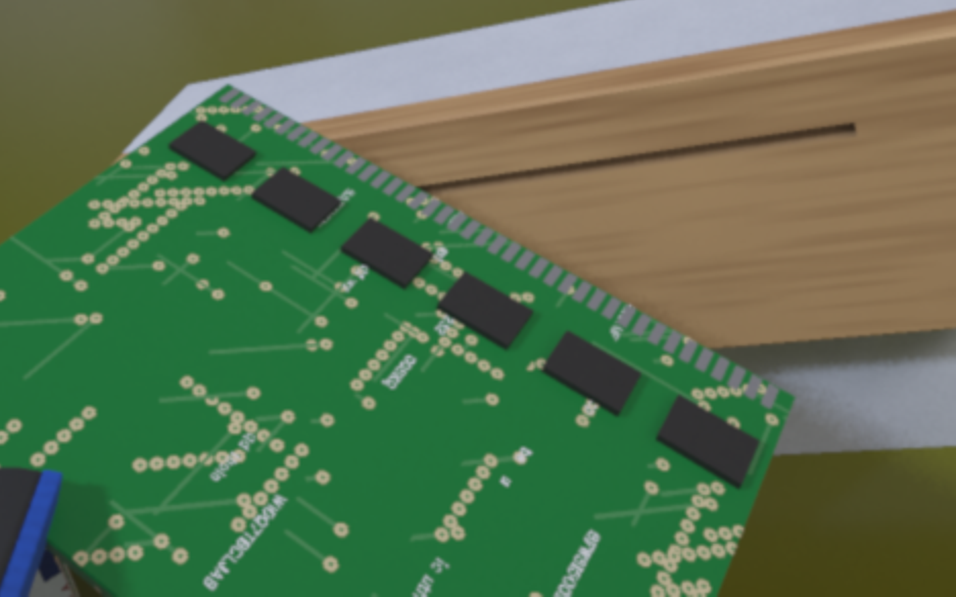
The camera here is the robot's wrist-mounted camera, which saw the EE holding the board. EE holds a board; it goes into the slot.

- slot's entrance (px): [558, 171]
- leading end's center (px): [478, 225]
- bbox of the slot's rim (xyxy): [314, 124, 846, 212]
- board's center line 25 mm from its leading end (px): [377, 343]
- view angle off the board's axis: 45°
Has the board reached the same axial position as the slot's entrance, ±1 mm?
no
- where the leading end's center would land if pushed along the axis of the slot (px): [510, 131]
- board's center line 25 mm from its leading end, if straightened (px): [439, 345]
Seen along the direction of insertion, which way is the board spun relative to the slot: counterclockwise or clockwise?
It's spun clockwise.
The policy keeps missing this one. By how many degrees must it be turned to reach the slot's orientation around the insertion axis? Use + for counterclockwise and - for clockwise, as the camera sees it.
30°
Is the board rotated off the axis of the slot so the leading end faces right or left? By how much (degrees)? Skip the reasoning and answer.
16° right
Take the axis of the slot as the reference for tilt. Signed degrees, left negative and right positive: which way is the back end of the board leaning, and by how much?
-16°
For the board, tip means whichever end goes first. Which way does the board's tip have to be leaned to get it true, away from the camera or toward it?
Away
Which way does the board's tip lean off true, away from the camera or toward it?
Toward
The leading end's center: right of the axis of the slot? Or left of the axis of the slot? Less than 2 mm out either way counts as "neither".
left
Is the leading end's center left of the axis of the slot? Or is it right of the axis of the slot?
left
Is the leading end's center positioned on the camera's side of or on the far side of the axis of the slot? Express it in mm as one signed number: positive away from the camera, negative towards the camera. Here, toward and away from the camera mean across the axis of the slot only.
-4.3
